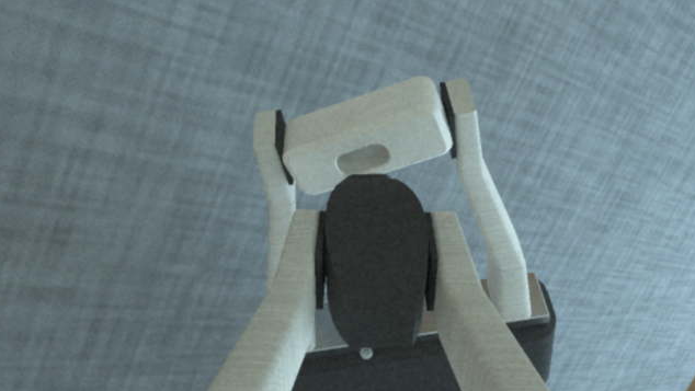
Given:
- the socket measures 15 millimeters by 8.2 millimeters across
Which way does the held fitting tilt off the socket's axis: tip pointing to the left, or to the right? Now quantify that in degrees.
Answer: left, 1°
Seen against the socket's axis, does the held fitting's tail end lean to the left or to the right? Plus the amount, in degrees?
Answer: right, 1°
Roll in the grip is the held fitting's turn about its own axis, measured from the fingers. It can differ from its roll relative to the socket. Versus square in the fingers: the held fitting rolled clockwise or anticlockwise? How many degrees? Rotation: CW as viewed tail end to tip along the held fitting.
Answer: 0°
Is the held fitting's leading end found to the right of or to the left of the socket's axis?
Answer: right
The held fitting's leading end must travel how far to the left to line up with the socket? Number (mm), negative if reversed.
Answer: +0.9
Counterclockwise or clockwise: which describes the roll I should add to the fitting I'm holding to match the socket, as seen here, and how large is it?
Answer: Counterclockwise, 22°.
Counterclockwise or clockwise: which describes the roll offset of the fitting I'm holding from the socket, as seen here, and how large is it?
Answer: Clockwise, 22°.
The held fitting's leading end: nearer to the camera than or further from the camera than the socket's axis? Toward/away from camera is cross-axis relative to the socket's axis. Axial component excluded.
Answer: further
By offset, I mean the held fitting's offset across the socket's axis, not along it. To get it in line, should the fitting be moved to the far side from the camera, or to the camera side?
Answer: To the camera side, 2.4 mm.
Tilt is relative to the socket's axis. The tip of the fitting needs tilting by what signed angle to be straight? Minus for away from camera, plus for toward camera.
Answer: +6°
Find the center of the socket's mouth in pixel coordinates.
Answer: [362, 160]
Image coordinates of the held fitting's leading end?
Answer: [367, 183]
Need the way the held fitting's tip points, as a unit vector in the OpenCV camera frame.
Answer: [-0.05, -0.53, 0.84]
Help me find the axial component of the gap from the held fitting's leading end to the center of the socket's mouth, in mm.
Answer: 7.0 mm
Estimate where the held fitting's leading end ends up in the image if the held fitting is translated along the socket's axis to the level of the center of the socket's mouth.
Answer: [366, 166]
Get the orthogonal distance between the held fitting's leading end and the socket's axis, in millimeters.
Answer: 2.6 mm
